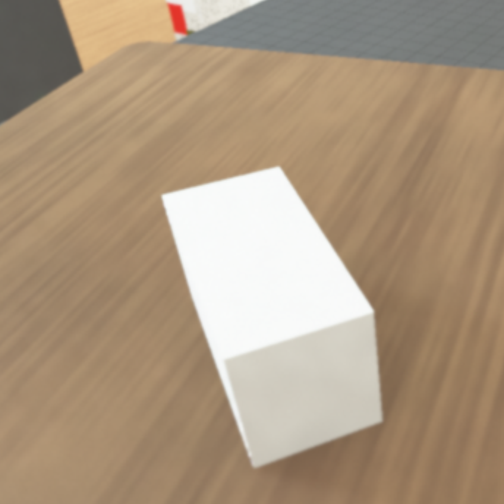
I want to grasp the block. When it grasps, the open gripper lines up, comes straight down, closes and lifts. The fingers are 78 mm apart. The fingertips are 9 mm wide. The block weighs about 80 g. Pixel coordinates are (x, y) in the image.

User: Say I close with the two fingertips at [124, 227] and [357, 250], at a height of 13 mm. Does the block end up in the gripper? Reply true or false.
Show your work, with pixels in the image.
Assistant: Way in: clear.
The fingers overlap it by 24 mm from their tips.
They meet a corner or a slope.
That's too steep for friction to hold.
Answer: false
